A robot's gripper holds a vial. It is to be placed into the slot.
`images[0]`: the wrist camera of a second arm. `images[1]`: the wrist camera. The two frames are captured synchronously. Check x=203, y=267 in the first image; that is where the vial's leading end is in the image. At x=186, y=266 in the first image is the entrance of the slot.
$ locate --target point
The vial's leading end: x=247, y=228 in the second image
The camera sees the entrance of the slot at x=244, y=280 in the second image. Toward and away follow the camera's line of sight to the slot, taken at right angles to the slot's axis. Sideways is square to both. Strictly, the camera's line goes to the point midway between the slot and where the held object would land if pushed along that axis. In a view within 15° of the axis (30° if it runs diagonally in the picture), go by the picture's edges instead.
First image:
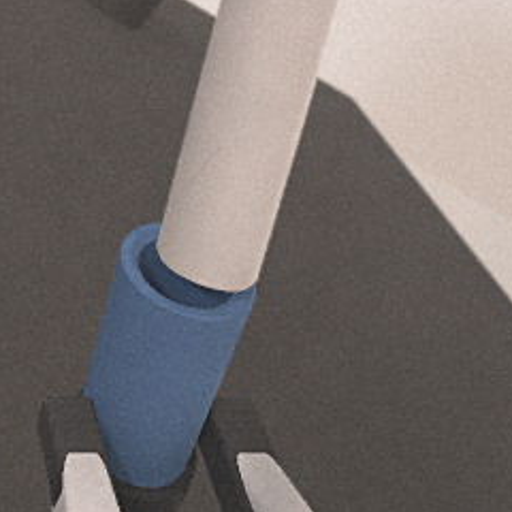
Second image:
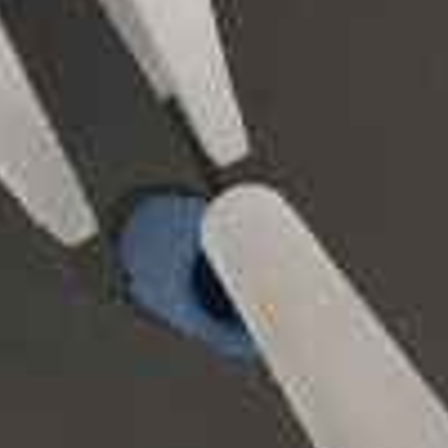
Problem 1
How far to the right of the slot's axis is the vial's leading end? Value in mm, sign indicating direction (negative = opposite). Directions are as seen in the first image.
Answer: +1.8
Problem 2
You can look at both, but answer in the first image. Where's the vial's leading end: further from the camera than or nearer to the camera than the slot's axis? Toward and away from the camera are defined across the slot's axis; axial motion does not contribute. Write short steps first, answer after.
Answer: The first image: leading end at x=203, y=267, slot at x=186, y=266
The second image: leading end at x=247, y=228, slot at x=244, y=280
Let g be the gap along the axis, d the offset away from the first image's camera, and s the offset to the right in the first image
s ≈ 1.8 mm
In the first image it looks 0.6 mm out along the axis: 0.74 g + 0.67 d - 0.01 s = 0.6
In the second image it looks -5.8 mm across the axis (down is positive): 0.98 d + 0.19 s = -5.8
Solving: g = 6.5 mm, d = -6.3 mm
Final answer: nearer
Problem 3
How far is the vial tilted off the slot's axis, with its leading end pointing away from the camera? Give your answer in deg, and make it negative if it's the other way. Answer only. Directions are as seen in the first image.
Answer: -19
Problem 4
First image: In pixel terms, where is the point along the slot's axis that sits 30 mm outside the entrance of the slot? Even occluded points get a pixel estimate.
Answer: x=247, y=82
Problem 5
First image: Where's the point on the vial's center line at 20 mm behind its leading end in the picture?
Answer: x=245, y=116
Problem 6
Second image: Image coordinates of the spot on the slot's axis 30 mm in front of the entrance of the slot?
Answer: x=320, y=308
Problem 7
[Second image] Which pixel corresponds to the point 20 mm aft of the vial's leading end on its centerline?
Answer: x=297, y=305
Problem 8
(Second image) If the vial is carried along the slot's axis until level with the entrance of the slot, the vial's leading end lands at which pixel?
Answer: x=233, y=225
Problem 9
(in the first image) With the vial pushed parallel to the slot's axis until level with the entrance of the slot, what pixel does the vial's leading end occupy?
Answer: x=191, y=303
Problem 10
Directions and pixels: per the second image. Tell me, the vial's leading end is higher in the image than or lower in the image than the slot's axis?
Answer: higher
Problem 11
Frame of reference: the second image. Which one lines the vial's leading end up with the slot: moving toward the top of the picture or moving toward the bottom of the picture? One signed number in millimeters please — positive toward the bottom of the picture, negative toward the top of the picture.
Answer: +6.5
